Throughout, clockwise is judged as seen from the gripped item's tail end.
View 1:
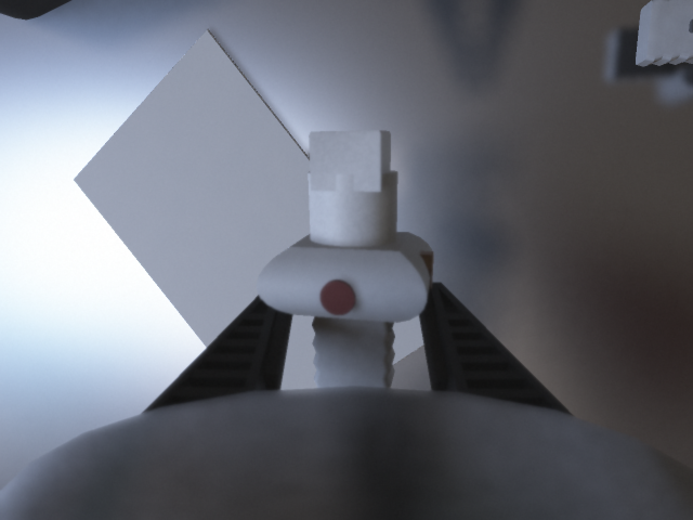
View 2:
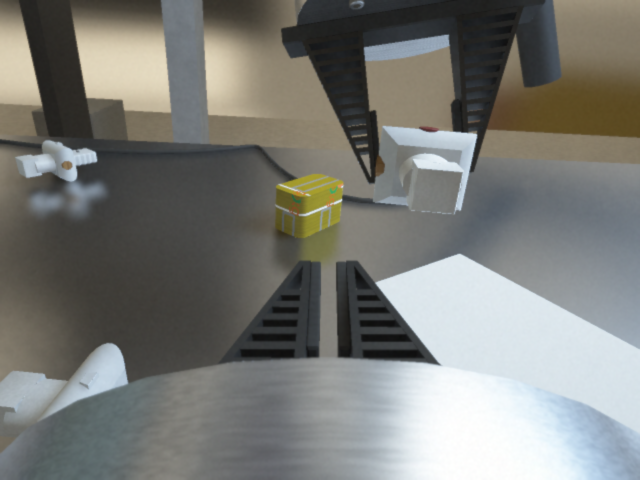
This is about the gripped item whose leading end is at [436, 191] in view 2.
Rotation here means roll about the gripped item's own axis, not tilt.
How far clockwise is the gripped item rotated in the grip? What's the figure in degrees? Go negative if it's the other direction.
-12

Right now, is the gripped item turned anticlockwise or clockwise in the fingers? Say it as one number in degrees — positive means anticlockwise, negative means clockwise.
12
